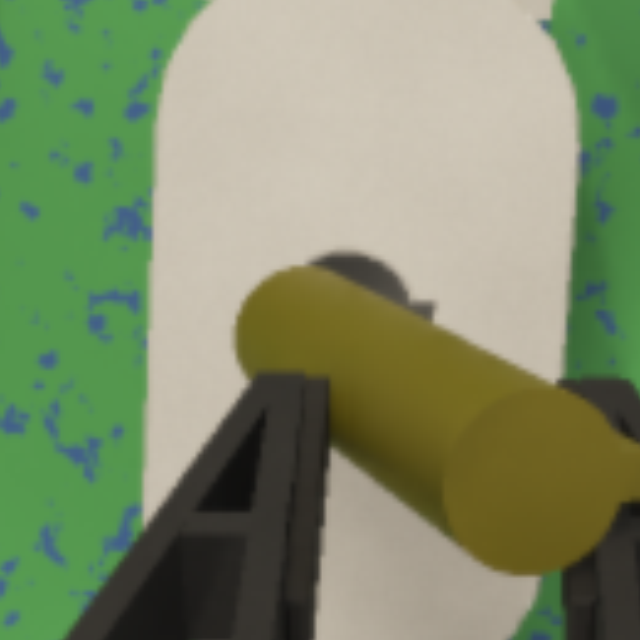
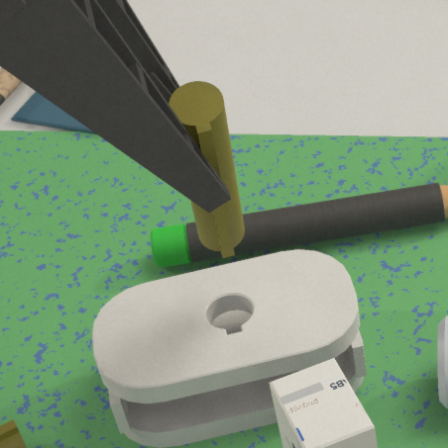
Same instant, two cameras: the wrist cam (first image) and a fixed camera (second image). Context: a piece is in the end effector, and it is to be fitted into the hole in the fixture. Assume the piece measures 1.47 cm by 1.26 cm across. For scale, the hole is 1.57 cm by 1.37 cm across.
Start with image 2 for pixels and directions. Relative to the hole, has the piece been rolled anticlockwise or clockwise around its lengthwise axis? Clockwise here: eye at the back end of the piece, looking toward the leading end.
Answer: Anticlockwise
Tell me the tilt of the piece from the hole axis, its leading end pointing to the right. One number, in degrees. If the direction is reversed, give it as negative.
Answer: -1
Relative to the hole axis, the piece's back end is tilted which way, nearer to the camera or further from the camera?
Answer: Nearer
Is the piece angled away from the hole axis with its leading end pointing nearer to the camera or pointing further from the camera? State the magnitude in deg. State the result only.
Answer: Further, 19°
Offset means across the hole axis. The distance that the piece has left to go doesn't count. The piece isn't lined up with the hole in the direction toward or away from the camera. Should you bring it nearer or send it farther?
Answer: Nearer
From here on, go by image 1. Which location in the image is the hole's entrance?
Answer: [346, 320]
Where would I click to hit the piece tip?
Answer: [302, 335]
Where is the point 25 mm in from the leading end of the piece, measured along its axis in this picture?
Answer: [384, 388]
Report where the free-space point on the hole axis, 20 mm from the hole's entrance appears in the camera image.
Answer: [336, 355]
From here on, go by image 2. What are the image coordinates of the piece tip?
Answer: [221, 231]
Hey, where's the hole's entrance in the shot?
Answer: [229, 310]
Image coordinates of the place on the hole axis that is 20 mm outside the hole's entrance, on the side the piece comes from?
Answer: [217, 259]
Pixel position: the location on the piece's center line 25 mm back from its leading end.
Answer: [211, 181]
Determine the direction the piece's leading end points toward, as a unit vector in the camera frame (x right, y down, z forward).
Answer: [0.05, 0.49, 0.87]
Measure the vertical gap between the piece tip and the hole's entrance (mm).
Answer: 27.1 mm
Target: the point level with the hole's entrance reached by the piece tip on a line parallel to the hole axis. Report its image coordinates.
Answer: [237, 301]
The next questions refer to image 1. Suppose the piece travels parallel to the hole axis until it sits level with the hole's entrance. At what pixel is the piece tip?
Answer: [319, 290]
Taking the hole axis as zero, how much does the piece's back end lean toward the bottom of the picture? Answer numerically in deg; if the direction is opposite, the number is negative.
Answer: 0
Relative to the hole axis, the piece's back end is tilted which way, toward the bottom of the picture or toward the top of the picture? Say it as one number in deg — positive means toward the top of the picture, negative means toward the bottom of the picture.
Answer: 0
